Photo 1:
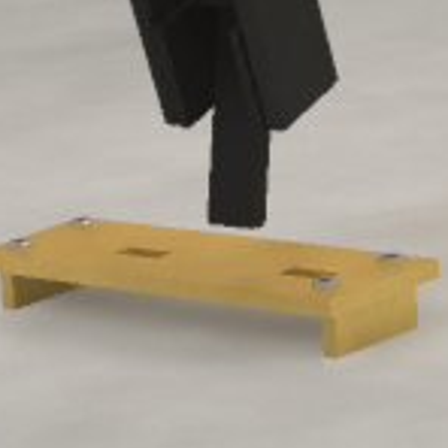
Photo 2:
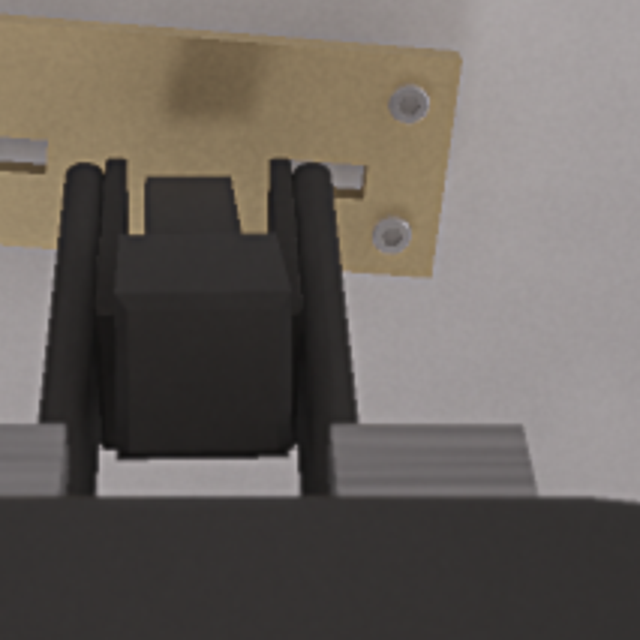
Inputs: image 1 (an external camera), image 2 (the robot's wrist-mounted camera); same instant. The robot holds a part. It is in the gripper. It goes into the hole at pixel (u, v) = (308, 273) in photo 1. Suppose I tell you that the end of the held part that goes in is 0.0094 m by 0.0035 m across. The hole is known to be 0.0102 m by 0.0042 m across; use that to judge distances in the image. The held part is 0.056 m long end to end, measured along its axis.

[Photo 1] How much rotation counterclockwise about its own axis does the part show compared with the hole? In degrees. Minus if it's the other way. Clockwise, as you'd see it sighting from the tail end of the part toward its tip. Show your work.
Across its tip, its midline runs from (215,224) to (256,228)
Matched to the hole, that would run from (216,223) to (254,228)
So it's rolled about 5° counterclockwise
Answer: 5

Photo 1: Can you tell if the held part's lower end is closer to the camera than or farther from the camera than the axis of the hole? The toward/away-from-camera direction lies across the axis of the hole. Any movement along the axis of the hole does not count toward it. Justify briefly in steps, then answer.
Photo 1: tip at (235,226), hole at (308,273)
Photo 2: tip at (188,189), hole at (322,179)
Let g be the gap along the axis, d the offset away from photo 1's camera, and s the offset to the right in photo 1
s ≈ -11.4 mm
In photo 1 it looks 9.2 mm out along the axis: 0.97 g + 0.26 d = 9.2
In photo 2 it looks -1.7 mm out along the axis: 0.39 g - 0.84 d - 0.38 s = -1.7
Solving: g = 6.7 mm, d = 10.3 mm
Answer: Farther

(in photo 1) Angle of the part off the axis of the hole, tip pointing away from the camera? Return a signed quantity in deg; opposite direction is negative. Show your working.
If it were straight, the part would be seen about 76° from end-on
It's seen about 81° from end-on
Its tail end leans 81 - 76 = 5° farther from the camera, so its tip points closer to the camera
Answer: -5

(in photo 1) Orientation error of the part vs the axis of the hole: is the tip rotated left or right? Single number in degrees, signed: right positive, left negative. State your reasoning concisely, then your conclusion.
Tip at (235,226)
20 mm back along its center line: (242,110)
If it were straight, that would be at (229,113)
The difference has a component of 12.6 px right
At about 6.13 px/mm, that's 12.6 / 6.13 = 2.1 mm
Its tail end leans asin(2.1 / 20) = 6° that way, so its tip points left
Answer: -6

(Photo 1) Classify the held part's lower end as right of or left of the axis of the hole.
Left

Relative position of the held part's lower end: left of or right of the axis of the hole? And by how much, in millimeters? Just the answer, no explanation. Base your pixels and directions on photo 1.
Left, 11.4 mm

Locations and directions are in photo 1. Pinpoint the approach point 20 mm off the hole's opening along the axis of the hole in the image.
(302,159)

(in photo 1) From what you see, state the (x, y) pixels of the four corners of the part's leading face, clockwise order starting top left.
(211,224), (219,223), (260,227), (251,229)

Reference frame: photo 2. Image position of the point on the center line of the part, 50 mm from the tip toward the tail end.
(201,354)

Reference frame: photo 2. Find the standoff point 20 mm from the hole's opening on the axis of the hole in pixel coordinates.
(337,253)

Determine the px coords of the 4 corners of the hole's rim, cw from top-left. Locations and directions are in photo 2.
(279,158), (368,165), (363,199), (276,193)

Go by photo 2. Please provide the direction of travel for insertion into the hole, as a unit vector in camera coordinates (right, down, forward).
[0.00, -0.29, 0.96]

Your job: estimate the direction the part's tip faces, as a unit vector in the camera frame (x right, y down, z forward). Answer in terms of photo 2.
[-0.03, -0.16, 0.99]

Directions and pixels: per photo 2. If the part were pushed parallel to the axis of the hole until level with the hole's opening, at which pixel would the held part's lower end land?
(188,166)

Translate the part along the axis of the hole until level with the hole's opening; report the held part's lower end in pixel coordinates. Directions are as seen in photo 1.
(237,264)

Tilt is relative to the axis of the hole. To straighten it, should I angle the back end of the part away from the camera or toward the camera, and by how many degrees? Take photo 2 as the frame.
Away from the camera, 8 degrees

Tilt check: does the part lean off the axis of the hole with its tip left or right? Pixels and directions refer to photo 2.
Left

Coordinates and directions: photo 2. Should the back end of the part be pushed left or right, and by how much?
Left, 2°
